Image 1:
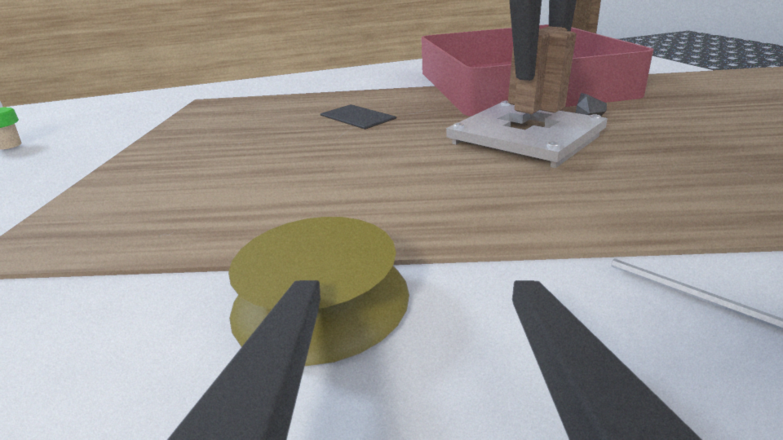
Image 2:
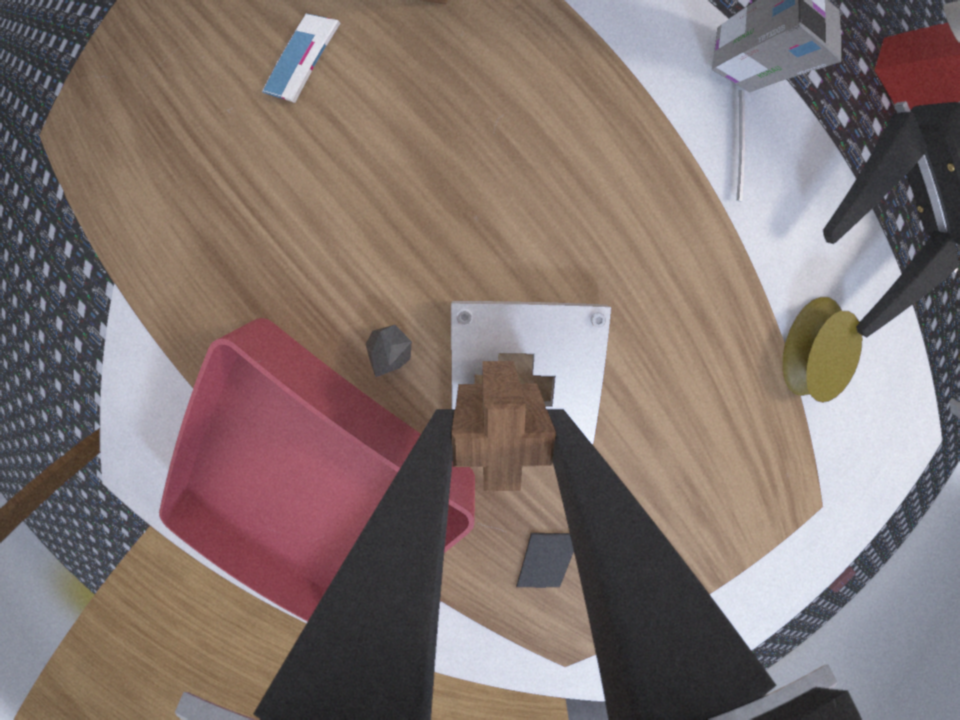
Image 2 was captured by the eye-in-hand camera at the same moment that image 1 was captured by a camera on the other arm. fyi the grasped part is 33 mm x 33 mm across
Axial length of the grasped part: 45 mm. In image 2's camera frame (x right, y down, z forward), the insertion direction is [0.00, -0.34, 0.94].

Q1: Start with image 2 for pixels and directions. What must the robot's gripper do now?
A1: Swing the grasped part's tail end 2° away from the camera, pivoting on its leading end. Shift the grasped part 7.9 mm right and 1.9 mm away from the camera. Then push it straight in.

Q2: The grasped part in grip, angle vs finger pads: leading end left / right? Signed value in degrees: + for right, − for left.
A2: 0
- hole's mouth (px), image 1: [528, 119]
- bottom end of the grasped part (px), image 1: [535, 106]
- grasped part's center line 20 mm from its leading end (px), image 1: [539, 74]
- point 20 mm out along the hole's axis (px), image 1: [530, 88]
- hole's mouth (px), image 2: [514, 391]
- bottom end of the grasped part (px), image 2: [497, 396]
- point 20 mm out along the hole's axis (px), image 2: [519, 412]
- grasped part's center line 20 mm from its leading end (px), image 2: [499, 417]
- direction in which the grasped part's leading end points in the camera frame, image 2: [-0.01, -0.30, 0.95]
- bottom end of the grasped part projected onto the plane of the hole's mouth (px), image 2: [496, 390]
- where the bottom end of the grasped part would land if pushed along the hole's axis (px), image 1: [534, 116]

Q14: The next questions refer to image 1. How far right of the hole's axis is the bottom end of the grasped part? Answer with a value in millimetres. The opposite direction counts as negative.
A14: 4.0

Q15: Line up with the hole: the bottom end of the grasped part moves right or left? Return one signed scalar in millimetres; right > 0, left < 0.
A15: -4.0
